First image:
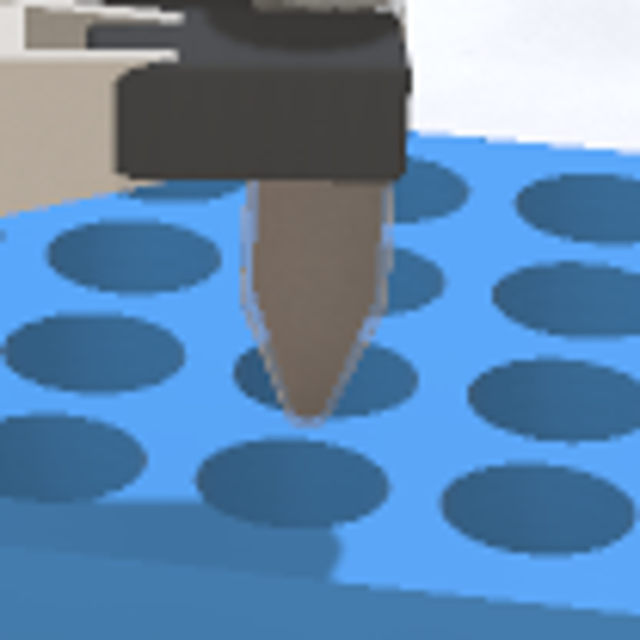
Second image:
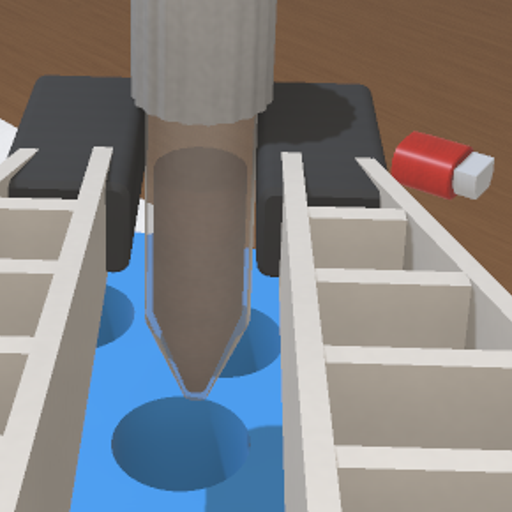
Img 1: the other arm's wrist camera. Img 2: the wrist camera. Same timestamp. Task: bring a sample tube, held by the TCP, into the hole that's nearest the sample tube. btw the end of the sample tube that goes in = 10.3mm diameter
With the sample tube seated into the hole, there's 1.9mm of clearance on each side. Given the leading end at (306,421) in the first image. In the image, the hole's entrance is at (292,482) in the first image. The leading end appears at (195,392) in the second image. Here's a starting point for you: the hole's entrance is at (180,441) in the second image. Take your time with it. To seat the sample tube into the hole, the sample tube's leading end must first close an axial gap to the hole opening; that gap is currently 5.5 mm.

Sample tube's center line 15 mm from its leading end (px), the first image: (318,223)
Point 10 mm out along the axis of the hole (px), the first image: (299,354)
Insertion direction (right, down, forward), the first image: [-0.02, 0.83, 0.56]
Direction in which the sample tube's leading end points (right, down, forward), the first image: [-0.02, 0.83, 0.56]
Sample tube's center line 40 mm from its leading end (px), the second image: (203,21)
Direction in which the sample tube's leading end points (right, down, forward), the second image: [-0.03, 0.93, 0.36]
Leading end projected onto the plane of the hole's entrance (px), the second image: (194,437)
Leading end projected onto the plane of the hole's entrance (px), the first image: (302,491)
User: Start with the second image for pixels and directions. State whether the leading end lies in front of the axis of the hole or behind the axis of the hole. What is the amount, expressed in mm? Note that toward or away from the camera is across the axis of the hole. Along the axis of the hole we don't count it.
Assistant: Behind, 0.6 mm
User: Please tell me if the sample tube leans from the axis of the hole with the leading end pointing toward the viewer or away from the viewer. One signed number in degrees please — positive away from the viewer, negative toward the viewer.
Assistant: 0
